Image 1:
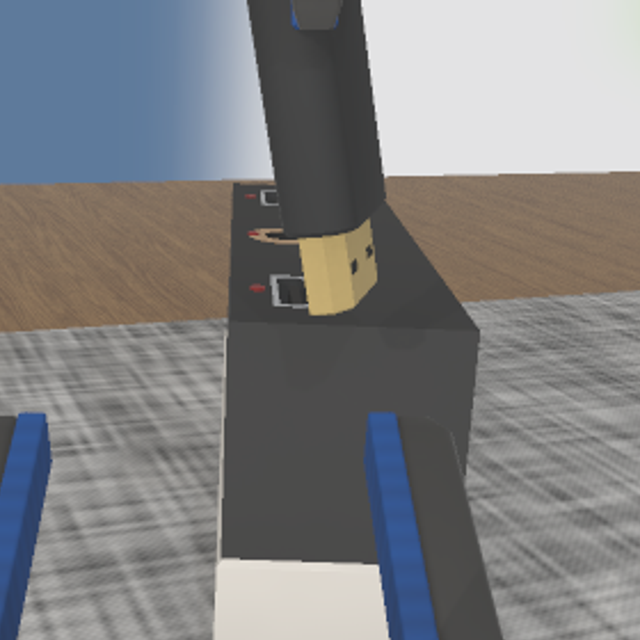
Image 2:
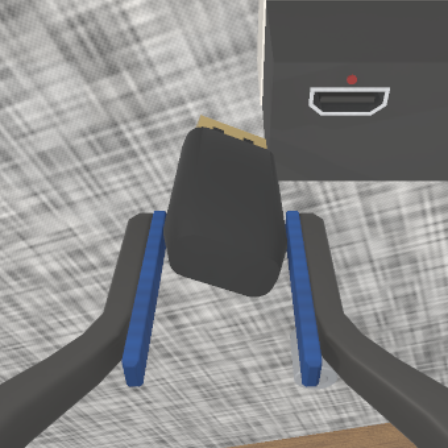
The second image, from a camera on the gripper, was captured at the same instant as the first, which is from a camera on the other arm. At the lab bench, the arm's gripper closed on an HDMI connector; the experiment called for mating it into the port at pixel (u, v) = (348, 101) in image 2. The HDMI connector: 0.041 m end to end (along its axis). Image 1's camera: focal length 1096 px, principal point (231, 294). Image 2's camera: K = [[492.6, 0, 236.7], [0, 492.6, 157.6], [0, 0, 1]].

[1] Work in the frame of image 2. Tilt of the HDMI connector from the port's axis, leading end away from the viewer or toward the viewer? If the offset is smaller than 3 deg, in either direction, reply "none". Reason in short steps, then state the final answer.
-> Leading end at (229, 135)
30 mm back along its center line: (226, 220)
If it were straight, that would be at (227, 250)
The difference has a component of 27.3 px toward the viewer
At about 4.61 px/mm, that's 27.3 / 4.61 = 5.9 mm
Its back end leans asin(5.9 / 30) = 11° that way, so its leading end points away from the viewer
=> away

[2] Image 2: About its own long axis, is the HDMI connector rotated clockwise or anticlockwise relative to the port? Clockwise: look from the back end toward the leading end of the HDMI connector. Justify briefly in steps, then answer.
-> Across its leading end, its midline runs from (196, 124) to (261, 147)
Matched to the port, that would run from (194, 135) to (264, 136)
So it's rolled about 22° clockwise
=> clockwise

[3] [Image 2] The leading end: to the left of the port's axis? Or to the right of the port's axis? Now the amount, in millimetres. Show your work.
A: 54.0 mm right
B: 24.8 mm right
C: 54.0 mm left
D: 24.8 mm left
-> Leading end at (229, 135), port at (348, 101)
Gap along the axis ≈ 6.2 mm
Pushed straight in, it lands at (229, 118)
Its miss has a component of 119.5 px to the left
Scale that way ≈ 4.82 px/mm
Offset = 119.5 / 4.82 = 24.8 mm
=> D

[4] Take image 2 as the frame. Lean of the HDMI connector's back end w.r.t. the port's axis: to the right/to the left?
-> right
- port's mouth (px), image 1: (296, 290)
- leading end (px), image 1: (347, 295)
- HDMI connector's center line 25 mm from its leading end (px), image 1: (316, 75)
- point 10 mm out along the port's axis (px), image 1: (300, 219)
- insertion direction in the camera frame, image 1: [-0.04, 0.96, 0.26]
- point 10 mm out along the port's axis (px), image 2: (357, 129)
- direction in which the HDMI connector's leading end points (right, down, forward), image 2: [0.00, -0.46, 0.89]
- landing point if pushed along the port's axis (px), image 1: (344, 347)

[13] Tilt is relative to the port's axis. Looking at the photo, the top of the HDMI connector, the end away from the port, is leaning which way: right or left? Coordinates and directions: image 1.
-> left
